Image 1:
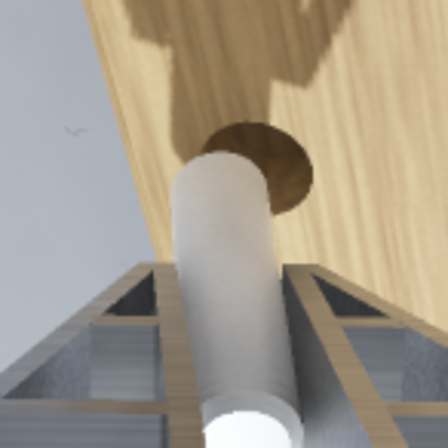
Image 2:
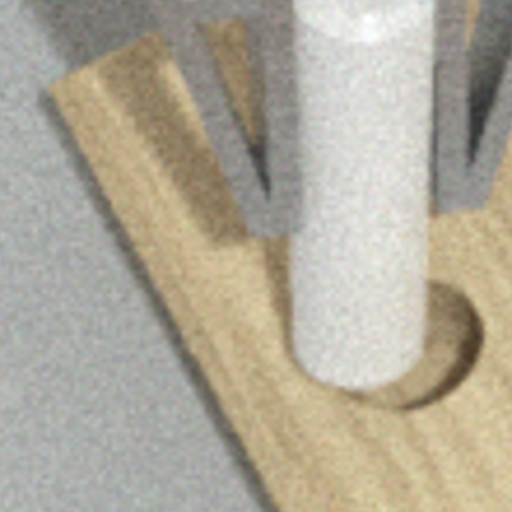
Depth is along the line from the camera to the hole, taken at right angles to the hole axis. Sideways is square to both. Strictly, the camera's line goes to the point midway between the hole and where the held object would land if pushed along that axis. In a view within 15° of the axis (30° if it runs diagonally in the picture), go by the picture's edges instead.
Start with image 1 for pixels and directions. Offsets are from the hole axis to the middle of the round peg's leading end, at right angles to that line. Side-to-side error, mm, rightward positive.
-3 mm
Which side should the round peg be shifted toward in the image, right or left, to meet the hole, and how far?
Right, 3 mm
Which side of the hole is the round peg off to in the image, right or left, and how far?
Left, 3 mm
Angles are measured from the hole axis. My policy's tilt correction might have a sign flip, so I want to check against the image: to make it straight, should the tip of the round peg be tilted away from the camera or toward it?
The tip should be tilted toward the camera.
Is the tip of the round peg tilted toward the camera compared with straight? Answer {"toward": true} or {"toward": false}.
{"toward": false}
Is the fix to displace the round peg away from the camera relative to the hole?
No
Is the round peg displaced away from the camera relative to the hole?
Yes
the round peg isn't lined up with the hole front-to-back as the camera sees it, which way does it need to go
forward, toward the camera
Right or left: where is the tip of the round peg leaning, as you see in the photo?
left
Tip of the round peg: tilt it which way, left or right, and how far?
13° to the right
